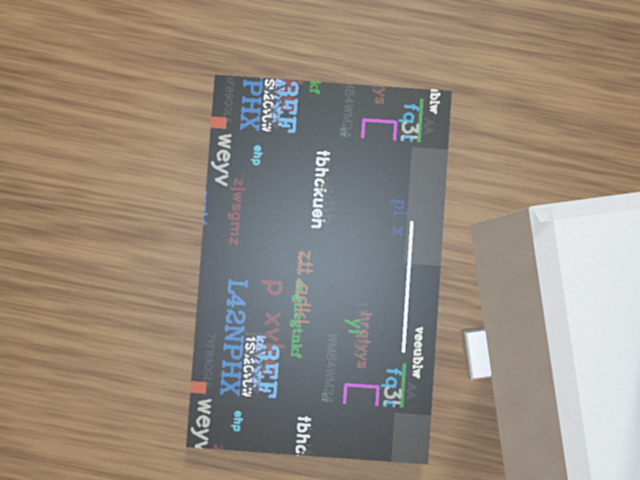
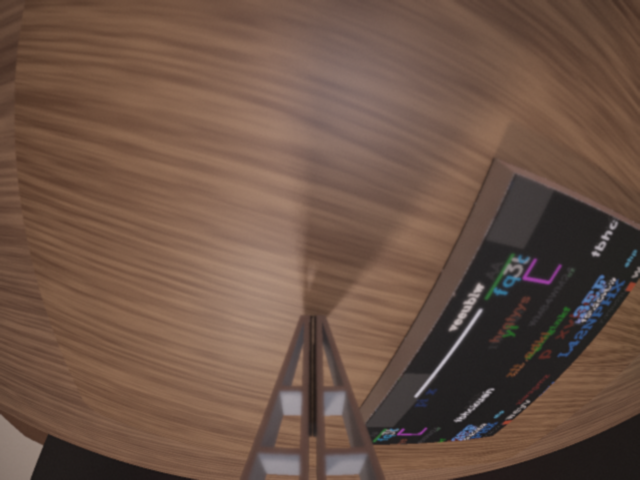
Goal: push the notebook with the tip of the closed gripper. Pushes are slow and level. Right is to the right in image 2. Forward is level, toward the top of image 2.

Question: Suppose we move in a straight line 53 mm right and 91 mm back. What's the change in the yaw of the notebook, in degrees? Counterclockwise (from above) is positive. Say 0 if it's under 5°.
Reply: 23
